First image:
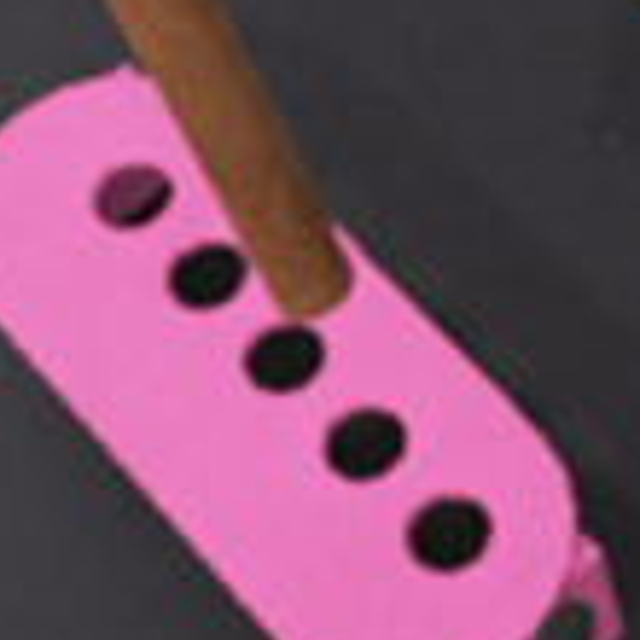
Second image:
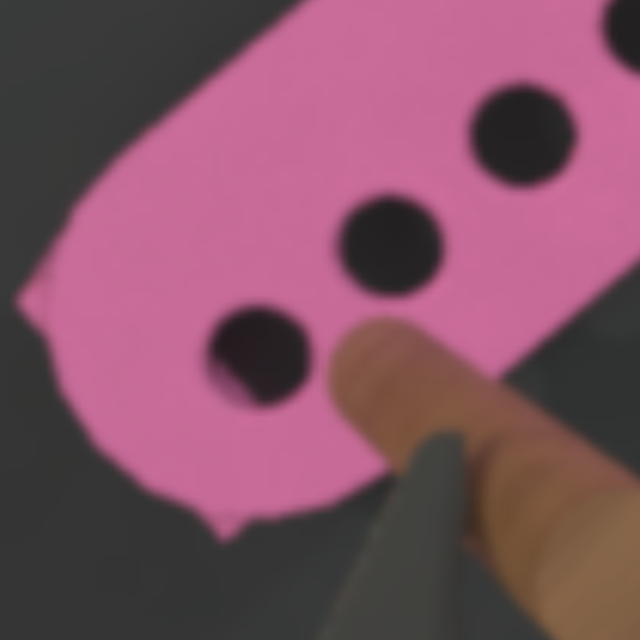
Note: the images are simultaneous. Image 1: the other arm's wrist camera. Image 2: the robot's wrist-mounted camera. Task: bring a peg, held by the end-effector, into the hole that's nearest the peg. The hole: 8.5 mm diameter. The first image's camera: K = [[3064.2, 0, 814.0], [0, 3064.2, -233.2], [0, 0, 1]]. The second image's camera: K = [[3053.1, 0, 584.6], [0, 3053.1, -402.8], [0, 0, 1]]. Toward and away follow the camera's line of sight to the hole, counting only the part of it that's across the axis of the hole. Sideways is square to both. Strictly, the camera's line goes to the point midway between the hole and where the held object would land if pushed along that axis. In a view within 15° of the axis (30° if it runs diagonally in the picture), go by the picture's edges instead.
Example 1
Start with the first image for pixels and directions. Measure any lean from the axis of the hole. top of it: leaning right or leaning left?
left
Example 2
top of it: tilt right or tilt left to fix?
right
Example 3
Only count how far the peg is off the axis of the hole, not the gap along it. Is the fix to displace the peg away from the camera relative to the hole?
No
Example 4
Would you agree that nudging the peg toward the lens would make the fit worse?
No
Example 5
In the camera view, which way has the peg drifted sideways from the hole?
To the right
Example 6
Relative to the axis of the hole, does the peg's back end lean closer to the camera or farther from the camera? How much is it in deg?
16° farther
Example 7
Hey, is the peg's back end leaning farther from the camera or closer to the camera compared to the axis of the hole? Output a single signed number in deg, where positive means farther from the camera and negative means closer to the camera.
+16
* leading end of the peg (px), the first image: (314, 287)
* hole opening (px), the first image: (365, 440)
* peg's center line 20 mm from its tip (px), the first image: (237, 141)
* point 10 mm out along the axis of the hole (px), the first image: (347, 395)
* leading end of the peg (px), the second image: (385, 375)
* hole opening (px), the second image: (390, 250)
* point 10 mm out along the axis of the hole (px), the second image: (382, 287)
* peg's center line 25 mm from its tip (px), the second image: (452, 433)
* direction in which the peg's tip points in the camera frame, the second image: [-0.22, 0.11, 0.97]
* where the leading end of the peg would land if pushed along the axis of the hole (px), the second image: (409, 256)
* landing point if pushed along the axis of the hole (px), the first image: (370, 427)
